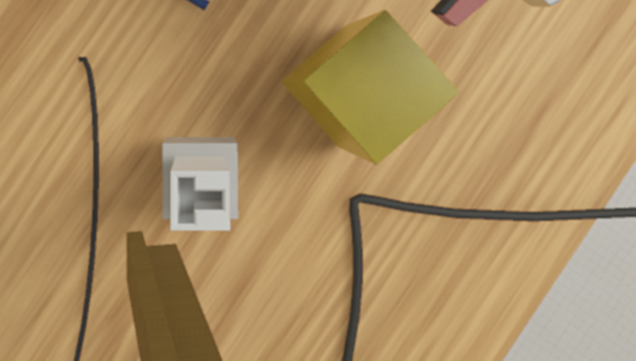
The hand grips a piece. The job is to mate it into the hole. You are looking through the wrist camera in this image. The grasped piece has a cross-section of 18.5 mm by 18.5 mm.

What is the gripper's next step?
Swing the piece's tail end 12.7° to the left and 9.0° toward the top of the picture, pivoting on its tip. Move the piece 18.1 mm to the right and 12.3 mm toward the top of the picture. Then push it straight in.
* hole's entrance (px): [200, 200]
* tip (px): [151, 254]
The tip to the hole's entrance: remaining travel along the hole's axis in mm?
Can't tell exactly from nearly end-on: probably 22 to 47 mm. A look from the side would settle it.
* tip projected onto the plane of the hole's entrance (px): [158, 229]
